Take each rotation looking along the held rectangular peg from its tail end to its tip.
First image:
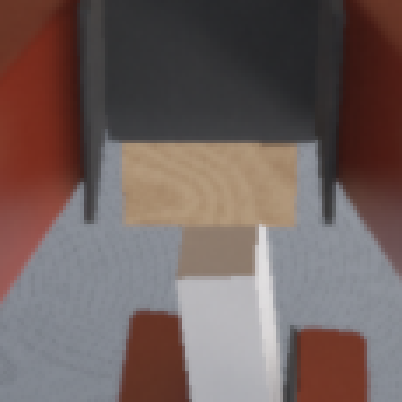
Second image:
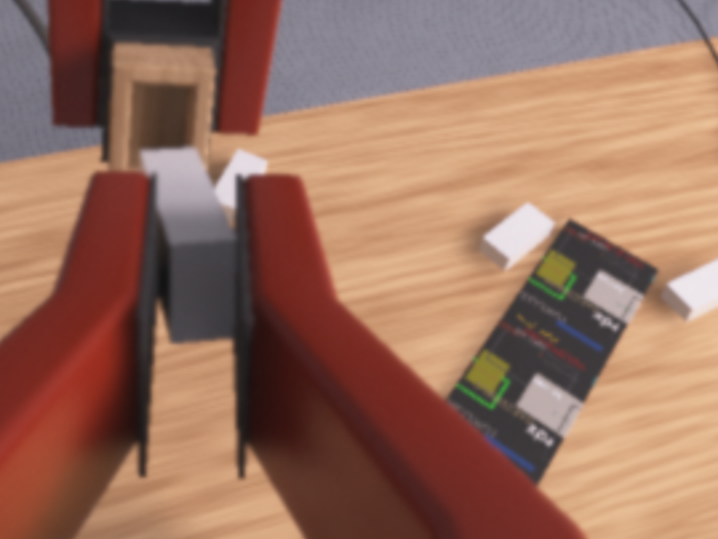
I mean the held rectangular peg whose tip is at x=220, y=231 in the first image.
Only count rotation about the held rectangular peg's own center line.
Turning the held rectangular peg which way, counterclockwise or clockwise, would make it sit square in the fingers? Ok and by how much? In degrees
clockwise, 0.6°
